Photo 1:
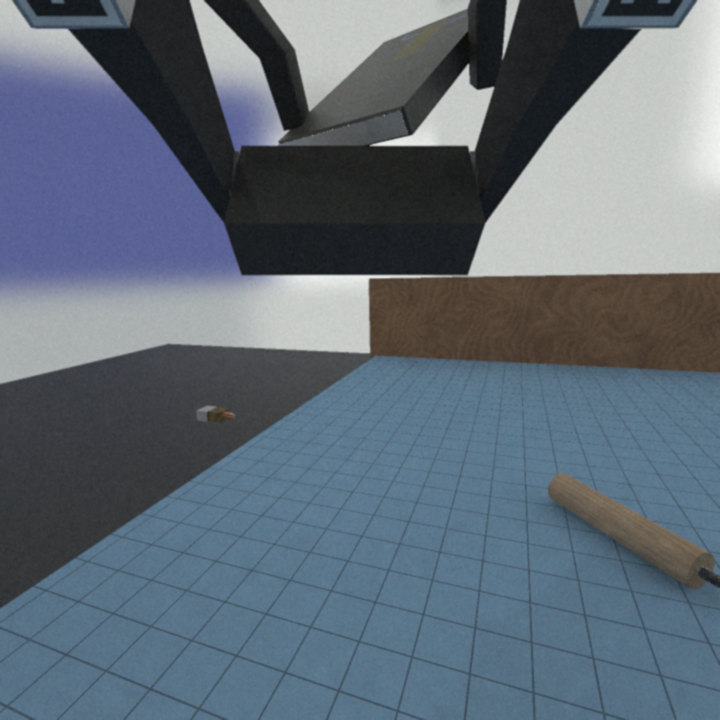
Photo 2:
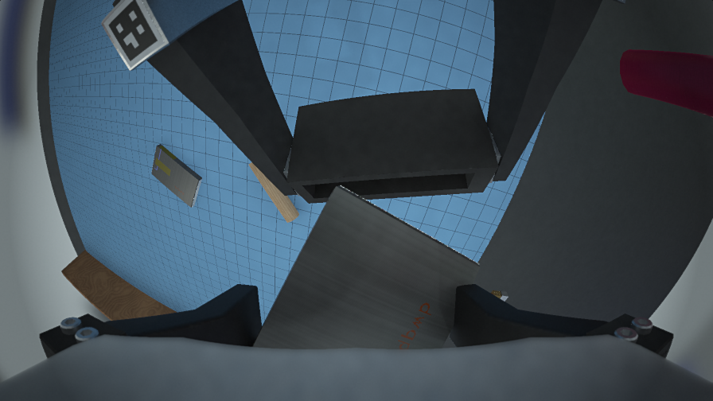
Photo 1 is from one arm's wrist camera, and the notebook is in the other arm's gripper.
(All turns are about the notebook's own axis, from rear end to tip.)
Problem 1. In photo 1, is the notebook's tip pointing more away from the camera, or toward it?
toward
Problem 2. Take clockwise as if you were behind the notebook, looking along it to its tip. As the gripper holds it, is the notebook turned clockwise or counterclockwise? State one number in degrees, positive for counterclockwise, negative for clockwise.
-14
